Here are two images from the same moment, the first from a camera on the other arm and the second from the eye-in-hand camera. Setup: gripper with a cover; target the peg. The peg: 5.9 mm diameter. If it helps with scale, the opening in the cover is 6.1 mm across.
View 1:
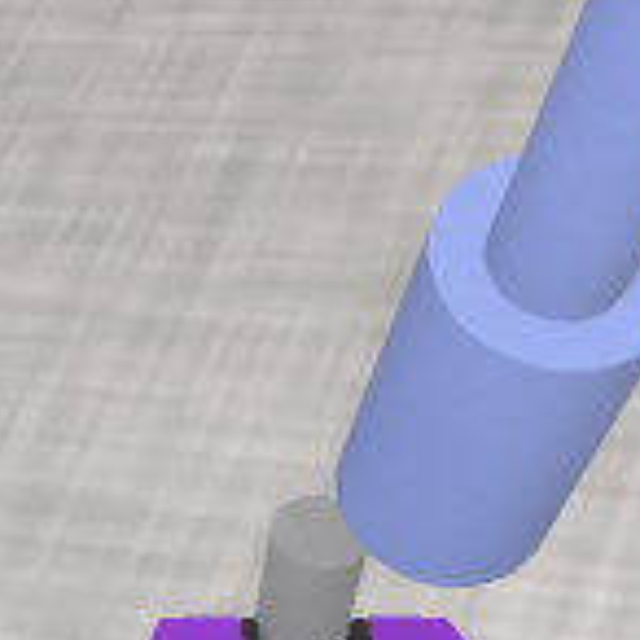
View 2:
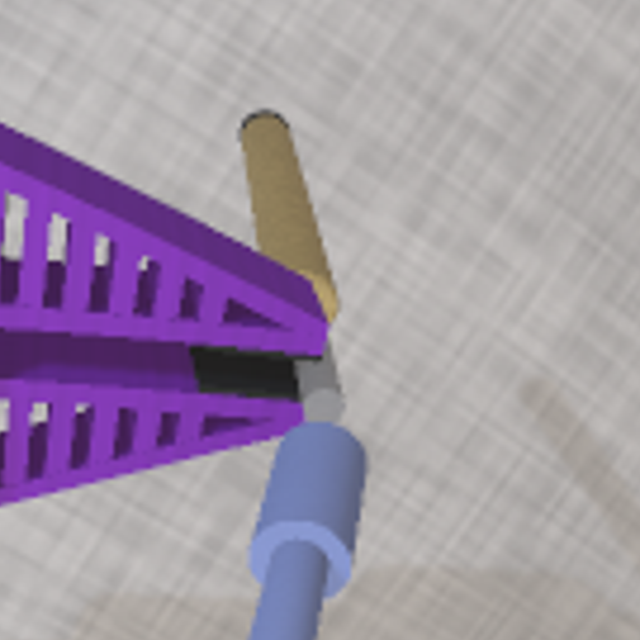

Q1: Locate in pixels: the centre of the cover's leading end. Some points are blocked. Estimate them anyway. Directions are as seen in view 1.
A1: (442, 493)
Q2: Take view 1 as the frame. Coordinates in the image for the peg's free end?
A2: (320, 531)
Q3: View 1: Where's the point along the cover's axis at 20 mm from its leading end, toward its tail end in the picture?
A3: (537, 299)
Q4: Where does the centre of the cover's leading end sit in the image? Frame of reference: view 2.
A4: (321, 459)
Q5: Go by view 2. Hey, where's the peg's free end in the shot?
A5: (324, 407)
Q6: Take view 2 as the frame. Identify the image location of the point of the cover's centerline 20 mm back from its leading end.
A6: (303, 546)
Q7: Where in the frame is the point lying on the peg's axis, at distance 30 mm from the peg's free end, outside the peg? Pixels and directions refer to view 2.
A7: (350, 541)
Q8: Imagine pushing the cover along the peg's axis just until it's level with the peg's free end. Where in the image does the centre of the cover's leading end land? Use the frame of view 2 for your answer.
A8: (320, 450)
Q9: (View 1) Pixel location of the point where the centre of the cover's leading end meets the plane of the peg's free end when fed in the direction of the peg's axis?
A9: (435, 518)
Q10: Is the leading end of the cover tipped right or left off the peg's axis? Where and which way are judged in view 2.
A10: Right
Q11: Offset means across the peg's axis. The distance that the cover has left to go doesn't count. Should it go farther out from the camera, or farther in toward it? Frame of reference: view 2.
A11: Farther in toward the camera, 6.9 mm.
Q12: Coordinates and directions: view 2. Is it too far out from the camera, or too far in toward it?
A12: Too far out from the camera, 6.9 mm.
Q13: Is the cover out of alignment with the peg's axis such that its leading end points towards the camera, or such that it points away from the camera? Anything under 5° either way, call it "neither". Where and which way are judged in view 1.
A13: Away
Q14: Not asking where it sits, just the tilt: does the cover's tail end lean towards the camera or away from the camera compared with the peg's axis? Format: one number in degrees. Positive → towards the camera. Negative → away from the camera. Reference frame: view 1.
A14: 11
